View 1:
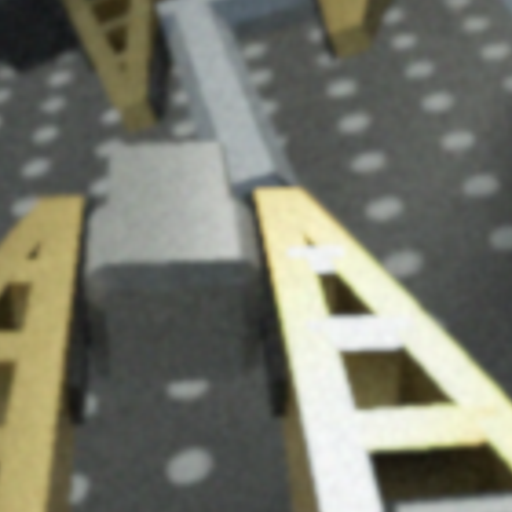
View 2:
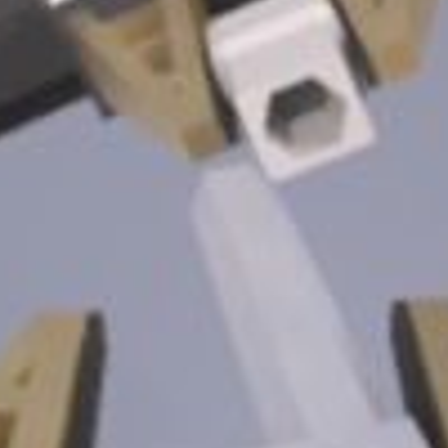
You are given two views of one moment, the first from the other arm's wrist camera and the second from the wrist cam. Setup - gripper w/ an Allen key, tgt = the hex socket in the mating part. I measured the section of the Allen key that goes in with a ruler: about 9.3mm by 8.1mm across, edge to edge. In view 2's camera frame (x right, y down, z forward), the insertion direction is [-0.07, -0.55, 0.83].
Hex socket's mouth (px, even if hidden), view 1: [169, 188]
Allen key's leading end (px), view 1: [262, 208]
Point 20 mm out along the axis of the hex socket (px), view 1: [165, 105]
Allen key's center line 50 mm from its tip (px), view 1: [198, 34]
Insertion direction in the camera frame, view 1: [0.00, 0.57, -0.82]
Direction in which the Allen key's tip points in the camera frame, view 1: [0.10, 0.57, -0.82]
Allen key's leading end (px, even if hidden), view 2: [232, 201]
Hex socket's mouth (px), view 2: [305, 118]
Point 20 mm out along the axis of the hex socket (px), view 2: [333, 197]
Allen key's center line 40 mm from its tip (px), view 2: [314, 392]
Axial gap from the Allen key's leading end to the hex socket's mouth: 2 mm
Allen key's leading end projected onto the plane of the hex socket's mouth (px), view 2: [231, 192]
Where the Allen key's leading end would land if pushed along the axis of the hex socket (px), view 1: [264, 220]
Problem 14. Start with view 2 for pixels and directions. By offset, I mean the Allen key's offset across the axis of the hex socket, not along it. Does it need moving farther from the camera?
No.
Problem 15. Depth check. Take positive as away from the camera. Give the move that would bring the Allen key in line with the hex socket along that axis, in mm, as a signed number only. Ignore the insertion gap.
-6
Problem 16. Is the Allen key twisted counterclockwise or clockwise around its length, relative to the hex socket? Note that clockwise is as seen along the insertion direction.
Clockwise
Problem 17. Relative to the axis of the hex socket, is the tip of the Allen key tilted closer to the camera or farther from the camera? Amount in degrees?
Farther, 1 deg
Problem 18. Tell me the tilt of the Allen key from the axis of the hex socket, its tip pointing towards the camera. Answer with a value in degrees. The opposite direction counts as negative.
-1
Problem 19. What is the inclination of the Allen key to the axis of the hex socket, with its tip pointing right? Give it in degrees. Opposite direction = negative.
-5
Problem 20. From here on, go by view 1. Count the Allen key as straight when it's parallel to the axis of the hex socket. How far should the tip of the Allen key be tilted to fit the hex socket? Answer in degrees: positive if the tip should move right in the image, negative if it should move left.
-5°
